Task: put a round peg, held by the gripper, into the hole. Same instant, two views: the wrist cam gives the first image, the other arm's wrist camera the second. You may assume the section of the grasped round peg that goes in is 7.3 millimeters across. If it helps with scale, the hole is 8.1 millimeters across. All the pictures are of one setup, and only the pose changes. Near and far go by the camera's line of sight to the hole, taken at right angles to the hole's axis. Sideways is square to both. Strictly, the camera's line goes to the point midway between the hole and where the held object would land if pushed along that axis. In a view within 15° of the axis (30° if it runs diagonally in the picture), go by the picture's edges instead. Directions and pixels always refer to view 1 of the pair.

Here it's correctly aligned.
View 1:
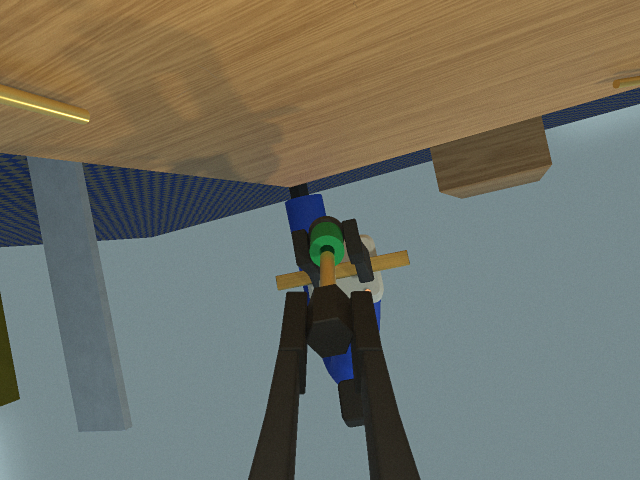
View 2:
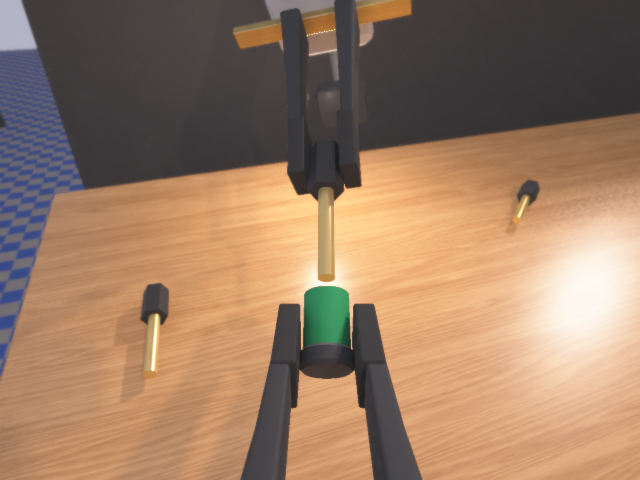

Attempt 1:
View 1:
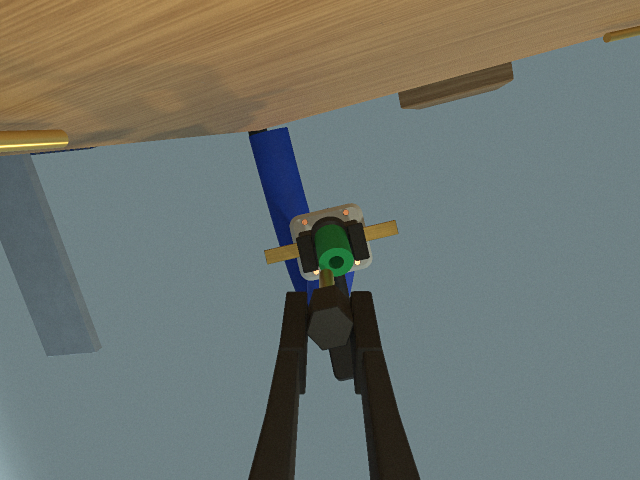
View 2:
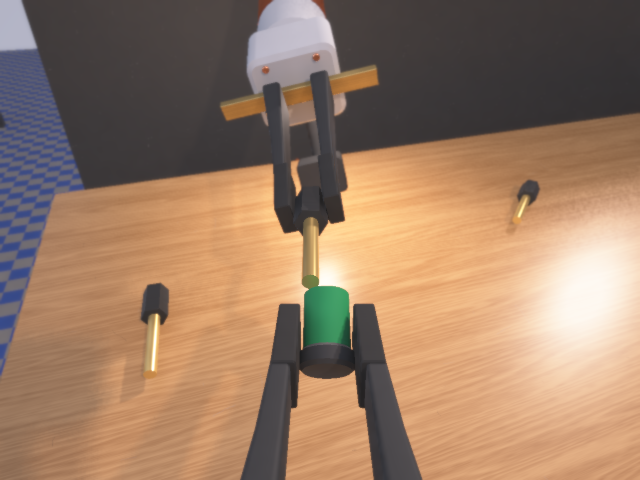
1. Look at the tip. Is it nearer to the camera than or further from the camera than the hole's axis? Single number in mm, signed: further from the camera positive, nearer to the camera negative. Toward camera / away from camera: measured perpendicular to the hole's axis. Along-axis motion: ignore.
3.4
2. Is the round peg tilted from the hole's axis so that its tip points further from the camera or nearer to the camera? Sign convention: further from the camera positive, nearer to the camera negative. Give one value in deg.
24
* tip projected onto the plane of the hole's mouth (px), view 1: (325, 270)
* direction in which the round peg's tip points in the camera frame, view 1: [0.00, -0.17, 0.99]

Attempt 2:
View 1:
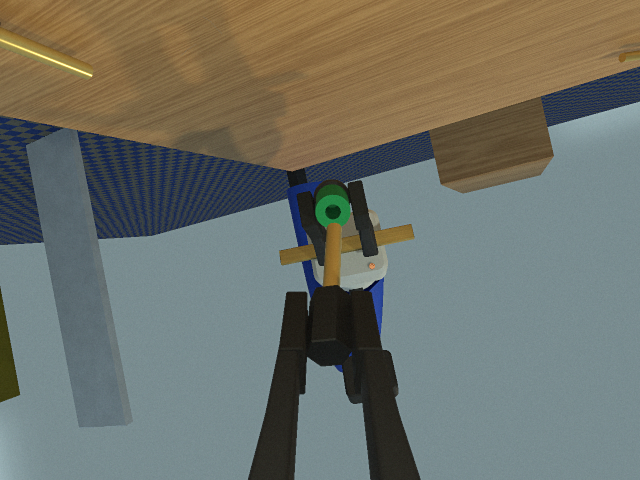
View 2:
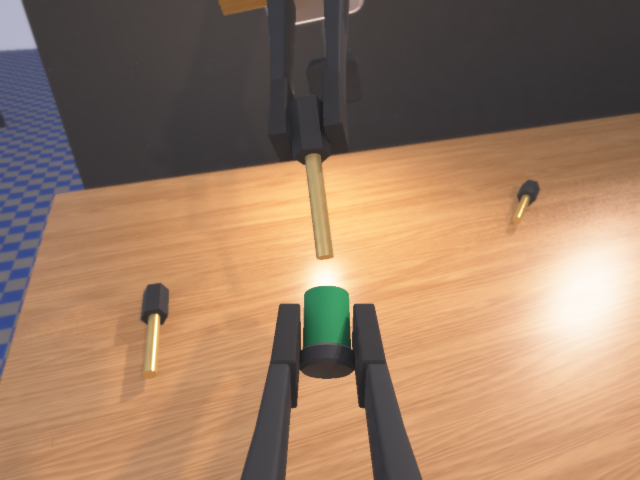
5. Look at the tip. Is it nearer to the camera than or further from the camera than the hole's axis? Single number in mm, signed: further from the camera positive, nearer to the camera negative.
3.8
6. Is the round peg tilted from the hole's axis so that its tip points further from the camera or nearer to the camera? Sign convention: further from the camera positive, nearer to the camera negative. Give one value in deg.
-18
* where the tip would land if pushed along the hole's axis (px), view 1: (333, 218)
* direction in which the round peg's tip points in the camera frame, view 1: [0.06, -0.62, 0.78]

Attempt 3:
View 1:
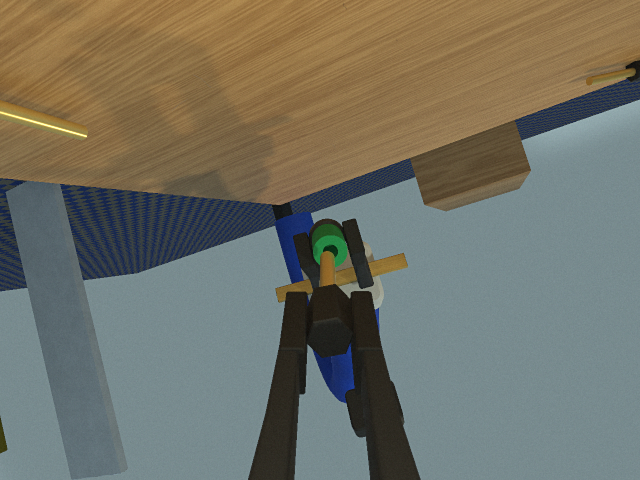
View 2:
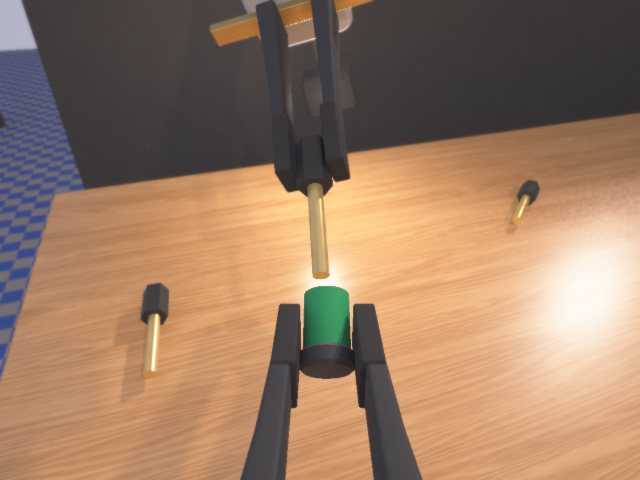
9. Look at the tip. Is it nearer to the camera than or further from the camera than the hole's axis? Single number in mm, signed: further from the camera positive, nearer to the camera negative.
-0.5
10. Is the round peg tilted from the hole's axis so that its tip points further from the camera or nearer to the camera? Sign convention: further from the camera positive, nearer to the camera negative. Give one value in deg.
-3
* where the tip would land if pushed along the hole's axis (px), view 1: (326, 251)
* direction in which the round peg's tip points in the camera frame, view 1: [0.00, -0.35, 0.94]

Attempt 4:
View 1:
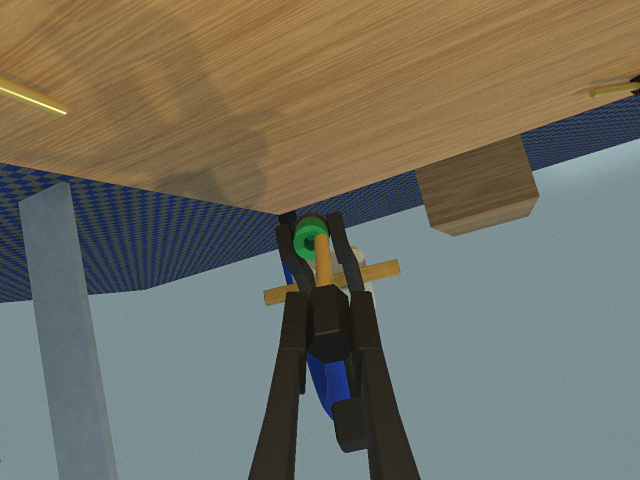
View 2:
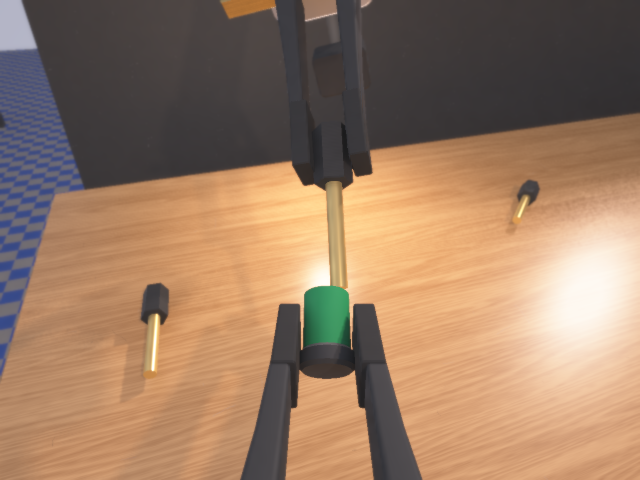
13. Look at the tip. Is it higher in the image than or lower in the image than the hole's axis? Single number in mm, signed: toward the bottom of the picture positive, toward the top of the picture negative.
-2.3
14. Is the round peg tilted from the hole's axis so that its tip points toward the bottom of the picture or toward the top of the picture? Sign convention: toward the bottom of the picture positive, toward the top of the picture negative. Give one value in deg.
-17
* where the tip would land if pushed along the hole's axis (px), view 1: (321, 238)
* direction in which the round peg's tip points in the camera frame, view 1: [-0.05, -0.52, 0.86]

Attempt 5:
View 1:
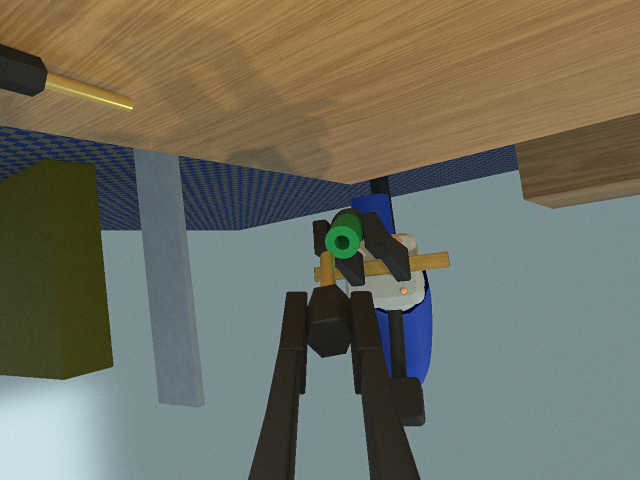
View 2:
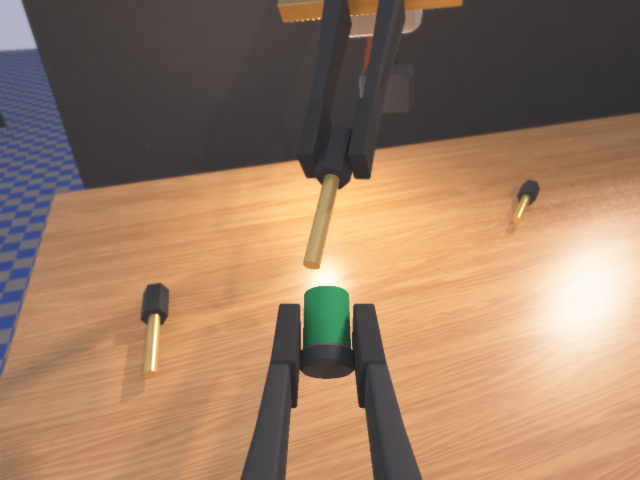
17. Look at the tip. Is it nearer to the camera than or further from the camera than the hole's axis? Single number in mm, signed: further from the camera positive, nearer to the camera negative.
5.9
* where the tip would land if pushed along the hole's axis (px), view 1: (331, 249)
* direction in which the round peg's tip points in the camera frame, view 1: [0.00, -0.35, 0.94]
